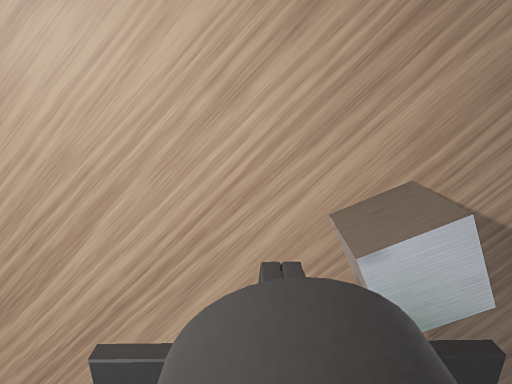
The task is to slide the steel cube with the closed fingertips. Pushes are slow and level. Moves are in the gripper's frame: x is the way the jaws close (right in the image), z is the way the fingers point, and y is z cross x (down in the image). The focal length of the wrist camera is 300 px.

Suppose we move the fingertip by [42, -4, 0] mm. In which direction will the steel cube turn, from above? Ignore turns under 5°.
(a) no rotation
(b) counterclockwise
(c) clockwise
c

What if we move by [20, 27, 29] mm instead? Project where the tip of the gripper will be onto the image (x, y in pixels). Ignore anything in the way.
[311, 287]

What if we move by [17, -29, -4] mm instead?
[329, 213]

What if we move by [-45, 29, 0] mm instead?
[179, 332]

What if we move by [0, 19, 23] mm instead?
[276, 281]

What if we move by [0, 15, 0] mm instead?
[280, 305]

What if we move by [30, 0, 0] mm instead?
[351, 273]

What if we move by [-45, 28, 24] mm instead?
[190, 296]
